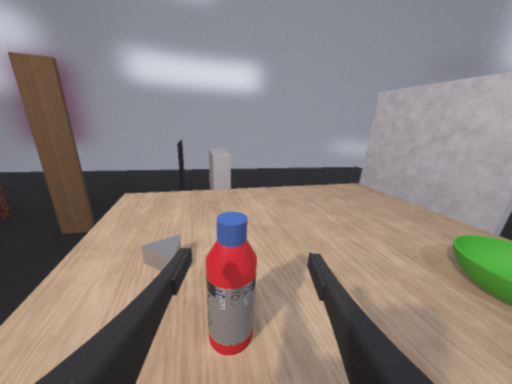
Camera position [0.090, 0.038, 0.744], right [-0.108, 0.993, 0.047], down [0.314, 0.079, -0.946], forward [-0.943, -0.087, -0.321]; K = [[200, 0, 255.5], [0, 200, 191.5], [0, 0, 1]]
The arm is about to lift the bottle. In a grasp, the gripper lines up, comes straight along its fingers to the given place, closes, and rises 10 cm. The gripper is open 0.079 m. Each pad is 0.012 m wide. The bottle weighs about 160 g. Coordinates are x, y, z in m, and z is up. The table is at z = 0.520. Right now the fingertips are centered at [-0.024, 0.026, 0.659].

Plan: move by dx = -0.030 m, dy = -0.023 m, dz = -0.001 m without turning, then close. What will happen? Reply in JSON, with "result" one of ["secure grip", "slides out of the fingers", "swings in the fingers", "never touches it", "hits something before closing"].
{"result": "never touches it"}

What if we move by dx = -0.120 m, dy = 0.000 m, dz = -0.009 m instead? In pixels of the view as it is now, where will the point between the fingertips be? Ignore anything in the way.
[262, 203]

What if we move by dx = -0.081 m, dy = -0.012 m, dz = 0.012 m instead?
[249, 198]

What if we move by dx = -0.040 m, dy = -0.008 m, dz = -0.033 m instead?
[246, 258]

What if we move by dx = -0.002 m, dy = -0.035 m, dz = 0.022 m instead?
[199, 221]

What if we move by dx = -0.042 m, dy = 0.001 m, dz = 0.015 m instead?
[258, 212]

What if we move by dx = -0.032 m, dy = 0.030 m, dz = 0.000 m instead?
[291, 236]

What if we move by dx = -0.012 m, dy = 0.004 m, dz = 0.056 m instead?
[261, 172]
